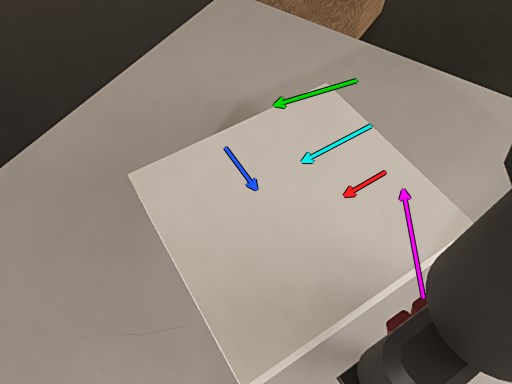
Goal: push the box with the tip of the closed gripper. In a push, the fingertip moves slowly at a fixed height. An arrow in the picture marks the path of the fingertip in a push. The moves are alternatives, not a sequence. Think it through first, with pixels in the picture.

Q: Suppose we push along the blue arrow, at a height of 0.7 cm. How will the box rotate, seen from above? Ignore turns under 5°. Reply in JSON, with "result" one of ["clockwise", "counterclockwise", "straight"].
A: Center of mass: (290, 219)
Path: (225, 148) to (255, 188)
The line of the push goes through the center of mass.
That leaves almost no lever to turn it.
Answer: {"result": "straight"}

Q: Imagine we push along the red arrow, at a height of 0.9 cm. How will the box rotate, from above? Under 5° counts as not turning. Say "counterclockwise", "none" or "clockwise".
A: Center of mass: (290, 219)
Path: (384, 172) to (345, 195)
Looking along the push, its line passes 0.3 cm right of the center of mass.
That leaves almost no lever to turn it.
Answer: none
